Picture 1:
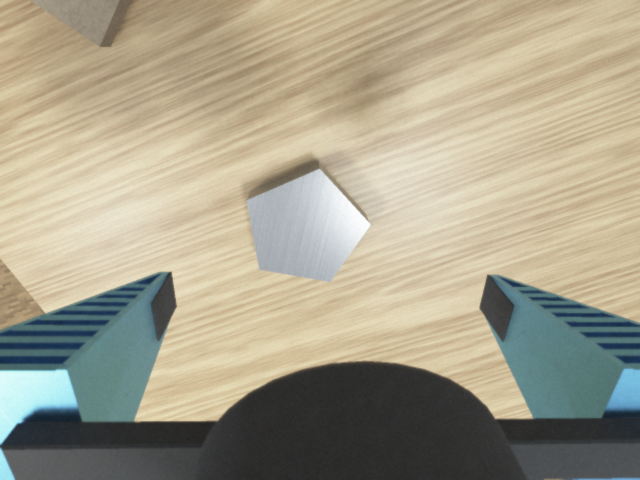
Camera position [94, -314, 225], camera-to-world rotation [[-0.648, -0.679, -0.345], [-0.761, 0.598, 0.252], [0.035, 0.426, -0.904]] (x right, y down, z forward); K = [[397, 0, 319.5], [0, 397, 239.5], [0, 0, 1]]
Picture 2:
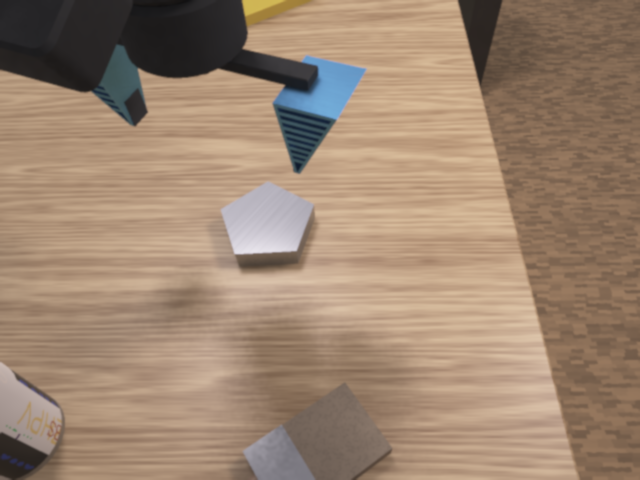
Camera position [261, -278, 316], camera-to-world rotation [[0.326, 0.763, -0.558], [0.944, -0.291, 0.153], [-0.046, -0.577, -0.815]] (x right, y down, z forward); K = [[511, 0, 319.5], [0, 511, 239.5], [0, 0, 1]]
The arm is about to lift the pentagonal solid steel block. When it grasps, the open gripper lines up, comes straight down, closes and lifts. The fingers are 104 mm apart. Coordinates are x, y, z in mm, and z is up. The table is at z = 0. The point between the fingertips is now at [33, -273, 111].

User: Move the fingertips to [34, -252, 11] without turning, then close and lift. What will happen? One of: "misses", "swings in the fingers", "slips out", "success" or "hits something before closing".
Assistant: success

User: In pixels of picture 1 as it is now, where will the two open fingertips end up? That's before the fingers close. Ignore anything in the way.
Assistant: [202, 214] and [382, 216]

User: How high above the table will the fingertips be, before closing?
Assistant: 11 mm
